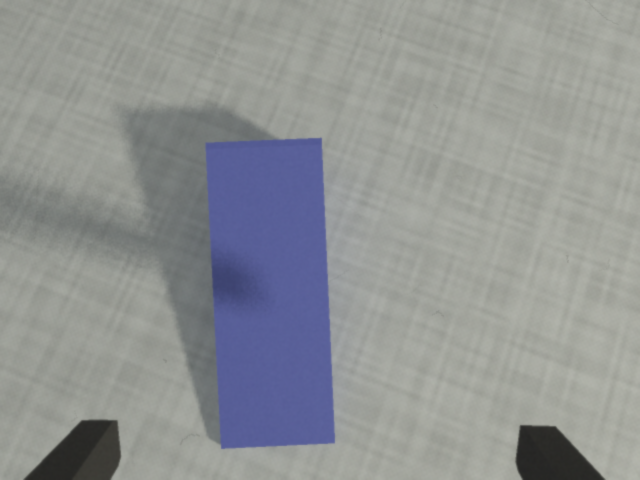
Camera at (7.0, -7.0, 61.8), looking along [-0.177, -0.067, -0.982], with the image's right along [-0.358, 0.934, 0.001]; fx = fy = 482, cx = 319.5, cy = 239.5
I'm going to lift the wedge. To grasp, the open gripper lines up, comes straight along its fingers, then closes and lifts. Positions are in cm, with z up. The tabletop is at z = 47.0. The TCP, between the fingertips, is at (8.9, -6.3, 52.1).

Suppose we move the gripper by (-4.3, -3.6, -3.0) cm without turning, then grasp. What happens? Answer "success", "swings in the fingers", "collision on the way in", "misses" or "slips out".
misses
